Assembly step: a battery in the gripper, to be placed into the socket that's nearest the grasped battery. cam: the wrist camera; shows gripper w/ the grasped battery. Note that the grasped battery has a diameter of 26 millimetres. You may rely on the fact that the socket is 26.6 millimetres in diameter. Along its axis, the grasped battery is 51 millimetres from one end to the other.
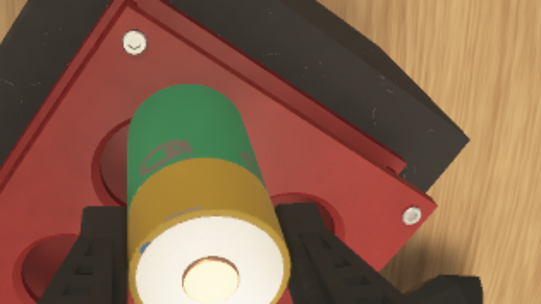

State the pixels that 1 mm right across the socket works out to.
4.4

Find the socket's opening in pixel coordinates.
(157, 173)

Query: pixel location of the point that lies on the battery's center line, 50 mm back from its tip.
(210, 277)

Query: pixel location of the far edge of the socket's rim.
(163, 220)

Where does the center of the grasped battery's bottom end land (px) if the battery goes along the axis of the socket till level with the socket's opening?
(185, 133)

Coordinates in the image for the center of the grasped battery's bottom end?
(186, 137)

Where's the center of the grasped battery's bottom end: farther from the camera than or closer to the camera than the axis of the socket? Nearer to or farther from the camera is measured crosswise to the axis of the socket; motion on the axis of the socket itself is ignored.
Closer

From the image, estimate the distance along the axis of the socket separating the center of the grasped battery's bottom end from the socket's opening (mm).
2.0 mm
